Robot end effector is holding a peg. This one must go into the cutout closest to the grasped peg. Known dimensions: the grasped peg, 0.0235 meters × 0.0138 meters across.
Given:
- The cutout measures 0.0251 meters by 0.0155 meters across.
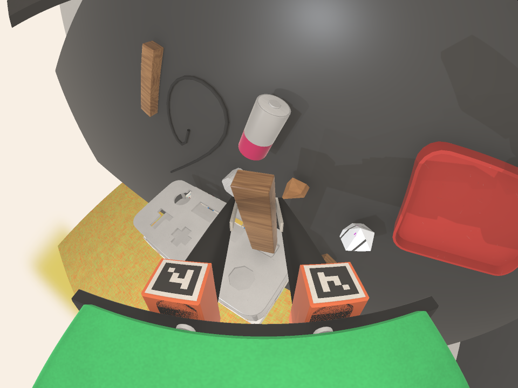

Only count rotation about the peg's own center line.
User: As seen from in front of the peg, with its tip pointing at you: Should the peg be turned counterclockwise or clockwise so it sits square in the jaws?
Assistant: Clockwise
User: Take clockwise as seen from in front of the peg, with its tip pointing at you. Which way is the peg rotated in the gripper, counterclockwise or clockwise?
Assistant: Counterclockwise
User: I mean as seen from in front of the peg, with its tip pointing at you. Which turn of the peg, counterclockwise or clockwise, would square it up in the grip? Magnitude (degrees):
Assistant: Clockwise, 15°
